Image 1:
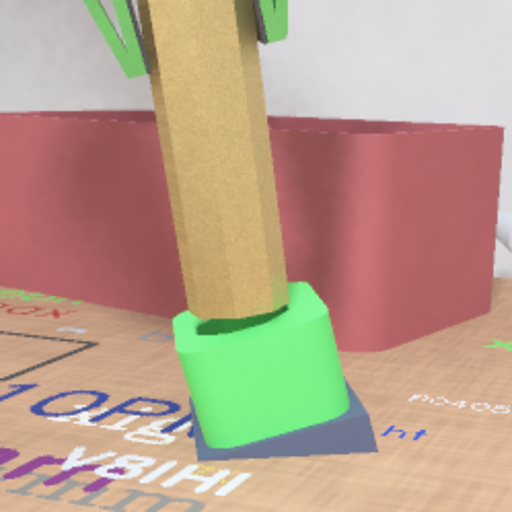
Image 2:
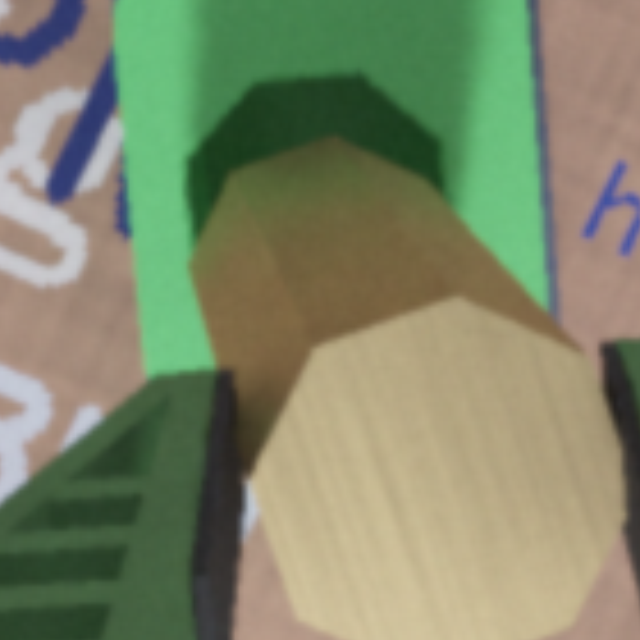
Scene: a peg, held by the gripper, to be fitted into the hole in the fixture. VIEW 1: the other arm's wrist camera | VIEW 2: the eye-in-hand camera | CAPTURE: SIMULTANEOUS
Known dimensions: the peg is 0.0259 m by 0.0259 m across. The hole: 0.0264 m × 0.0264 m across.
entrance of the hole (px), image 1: (240, 317)
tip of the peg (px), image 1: (239, 307)
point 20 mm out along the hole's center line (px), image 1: (221, 247)
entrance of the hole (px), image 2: (317, 204)
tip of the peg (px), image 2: (323, 271)
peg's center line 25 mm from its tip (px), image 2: (352, 324)
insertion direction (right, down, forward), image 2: [0.04, -0.14, 0.99]
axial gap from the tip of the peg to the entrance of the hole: 0.44 cm
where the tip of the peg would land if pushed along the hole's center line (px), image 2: (324, 262)
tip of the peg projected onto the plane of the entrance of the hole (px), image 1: (243, 322)

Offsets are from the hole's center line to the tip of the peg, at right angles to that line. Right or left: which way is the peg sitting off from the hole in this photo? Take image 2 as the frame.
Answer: right

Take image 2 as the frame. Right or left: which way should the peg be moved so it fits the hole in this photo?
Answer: left

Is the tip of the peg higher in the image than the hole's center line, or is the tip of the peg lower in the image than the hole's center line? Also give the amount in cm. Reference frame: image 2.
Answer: 0.61 cm lower

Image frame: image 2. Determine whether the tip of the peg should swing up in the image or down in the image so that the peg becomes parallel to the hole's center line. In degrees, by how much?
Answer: 1 degree up

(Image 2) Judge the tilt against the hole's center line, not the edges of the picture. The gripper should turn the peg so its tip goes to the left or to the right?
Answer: So the tip goes to the right.

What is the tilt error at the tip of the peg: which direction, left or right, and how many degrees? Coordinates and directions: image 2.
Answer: Left, 7°
